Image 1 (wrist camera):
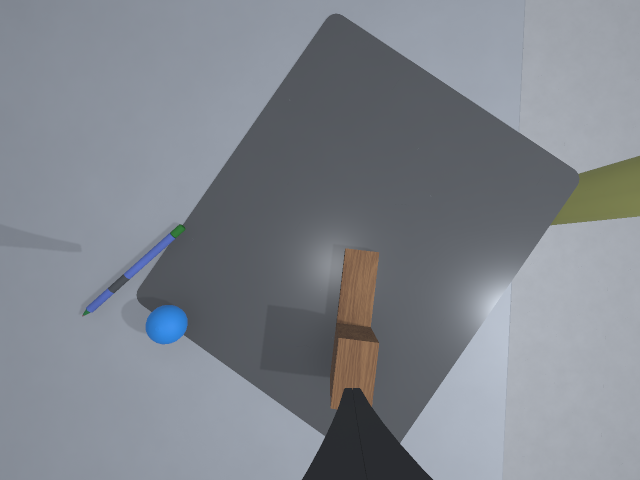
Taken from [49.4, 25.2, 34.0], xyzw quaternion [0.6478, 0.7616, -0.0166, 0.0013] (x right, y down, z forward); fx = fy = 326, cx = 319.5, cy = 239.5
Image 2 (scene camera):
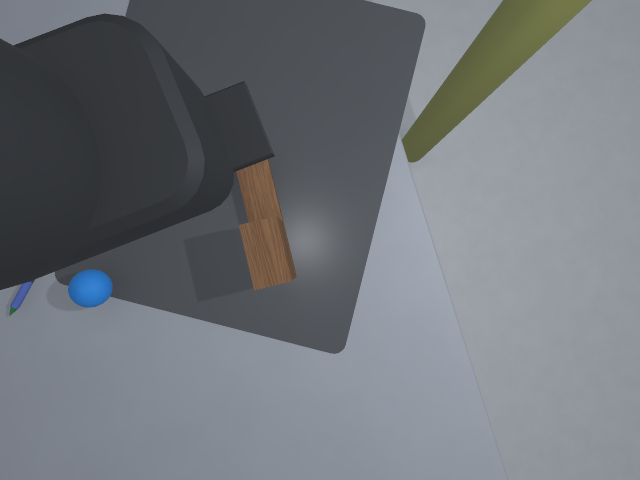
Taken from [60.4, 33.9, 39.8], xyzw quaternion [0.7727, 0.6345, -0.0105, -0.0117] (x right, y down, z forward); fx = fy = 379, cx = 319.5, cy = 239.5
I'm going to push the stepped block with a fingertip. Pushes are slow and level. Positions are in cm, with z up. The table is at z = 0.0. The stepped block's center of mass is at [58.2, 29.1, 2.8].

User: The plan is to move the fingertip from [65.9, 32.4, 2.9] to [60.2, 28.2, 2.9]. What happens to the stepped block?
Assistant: It slides, and turns clockwise by about 10° (seen from above).
